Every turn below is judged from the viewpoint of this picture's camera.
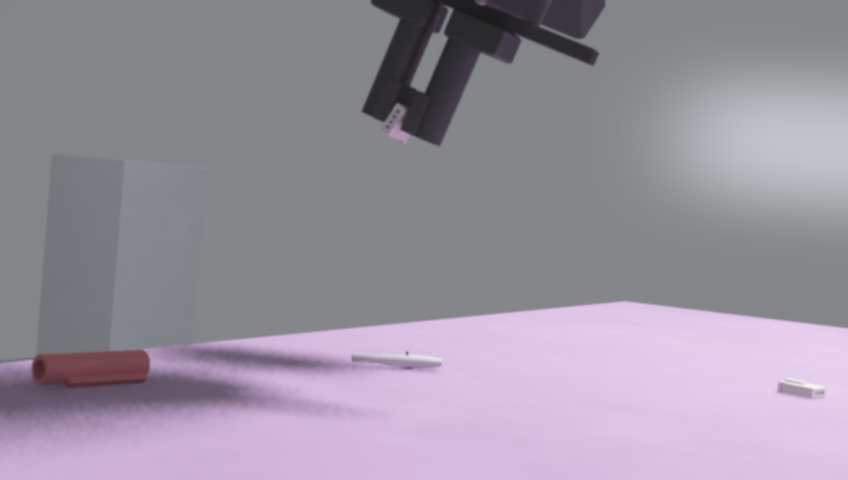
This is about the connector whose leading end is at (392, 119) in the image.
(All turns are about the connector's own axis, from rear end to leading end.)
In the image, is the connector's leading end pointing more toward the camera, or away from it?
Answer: toward
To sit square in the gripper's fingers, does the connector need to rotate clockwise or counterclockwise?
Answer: counterclockwise
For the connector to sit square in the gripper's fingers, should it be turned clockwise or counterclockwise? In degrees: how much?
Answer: counterclockwise, 10°
